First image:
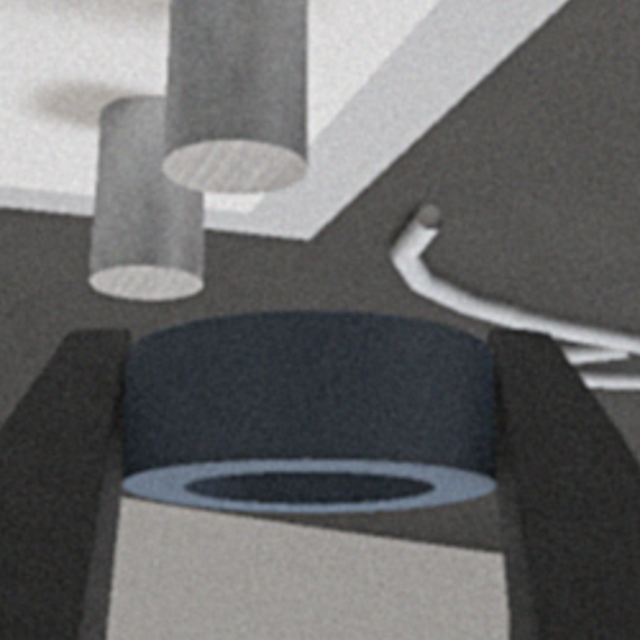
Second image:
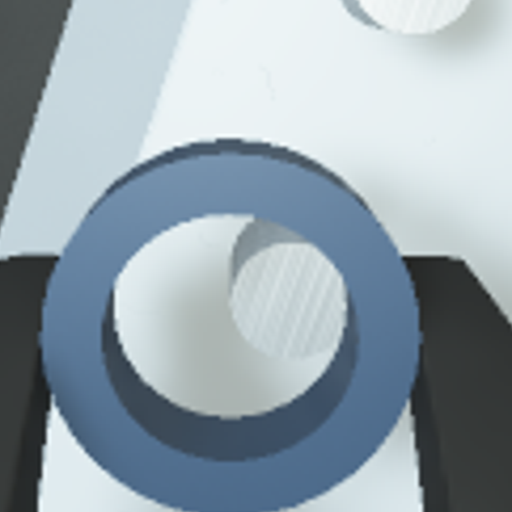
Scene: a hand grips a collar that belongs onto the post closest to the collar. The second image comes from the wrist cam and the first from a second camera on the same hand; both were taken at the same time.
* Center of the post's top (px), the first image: (235, 169)
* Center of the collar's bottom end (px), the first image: (309, 358)
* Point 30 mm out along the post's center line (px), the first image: (230, 435)
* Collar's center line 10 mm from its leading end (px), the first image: (309, 448)
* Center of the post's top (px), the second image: (291, 301)
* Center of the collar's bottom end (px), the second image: (229, 307)
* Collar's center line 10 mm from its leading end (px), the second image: (229, 329)
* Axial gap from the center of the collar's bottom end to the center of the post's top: 20.5 mm
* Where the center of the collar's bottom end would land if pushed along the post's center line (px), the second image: (229, 270)
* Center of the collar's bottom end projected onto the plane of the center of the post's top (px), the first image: (309, 183)
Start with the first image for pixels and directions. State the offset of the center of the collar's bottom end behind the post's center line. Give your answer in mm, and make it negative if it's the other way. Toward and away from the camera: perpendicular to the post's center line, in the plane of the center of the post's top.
4.1
